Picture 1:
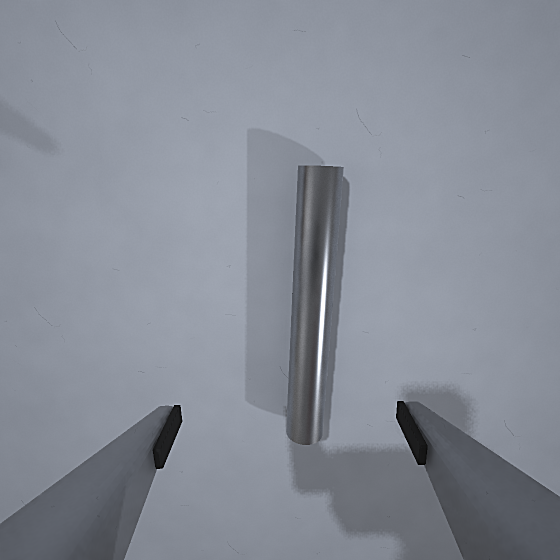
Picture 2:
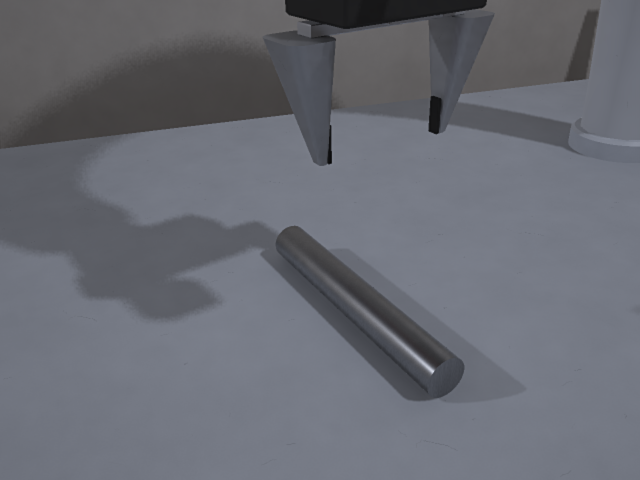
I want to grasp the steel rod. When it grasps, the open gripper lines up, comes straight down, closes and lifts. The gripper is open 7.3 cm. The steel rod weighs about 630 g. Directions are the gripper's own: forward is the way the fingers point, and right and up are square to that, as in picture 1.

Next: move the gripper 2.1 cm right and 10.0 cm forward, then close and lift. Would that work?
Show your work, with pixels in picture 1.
Open fingertips: (260, 307) and (379, 305)
Their height above the table: 0.9 cm
Way in: clear.
The fingers overlap it by 1.5 cm from their tips.
Width at the pads: 2.4 cm
Once gripped, the pads press on it head-on.
Weight: about 630 g
Center of mass: (311, 314), 0.4 cm horizontally from the middle of where it's gripped
The pads can hold that.
Answer: Yes.

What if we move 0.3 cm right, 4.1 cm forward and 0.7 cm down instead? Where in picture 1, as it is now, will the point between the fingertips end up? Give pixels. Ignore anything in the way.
(294, 367)

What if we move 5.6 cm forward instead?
(286, 338)

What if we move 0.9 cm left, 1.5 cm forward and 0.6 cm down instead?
(265, 400)

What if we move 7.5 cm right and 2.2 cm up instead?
(522, 347)
